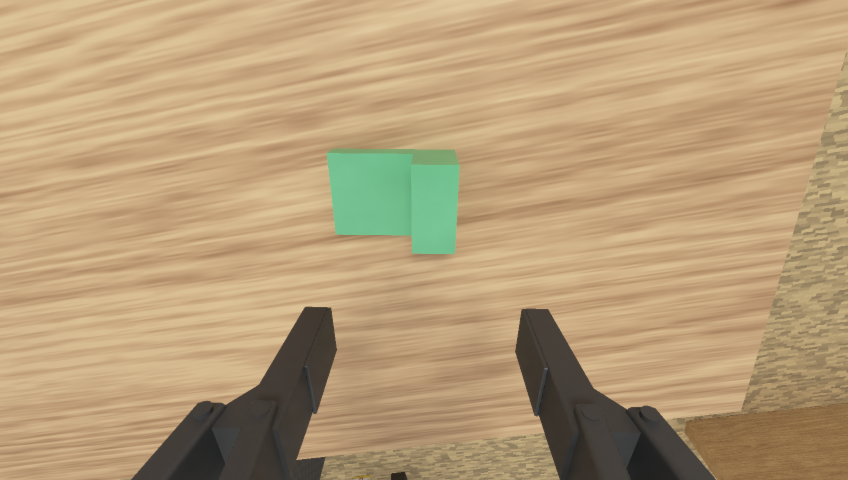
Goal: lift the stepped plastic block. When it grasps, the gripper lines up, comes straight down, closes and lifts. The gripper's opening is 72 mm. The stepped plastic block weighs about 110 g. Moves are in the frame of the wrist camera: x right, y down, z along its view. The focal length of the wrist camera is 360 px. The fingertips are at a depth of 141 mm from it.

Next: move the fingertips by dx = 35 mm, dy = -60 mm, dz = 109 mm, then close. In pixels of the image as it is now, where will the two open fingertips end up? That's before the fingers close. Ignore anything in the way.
[424, 204] and [527, 204]

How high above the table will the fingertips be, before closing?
17 mm

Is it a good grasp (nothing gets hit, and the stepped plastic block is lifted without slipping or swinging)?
No
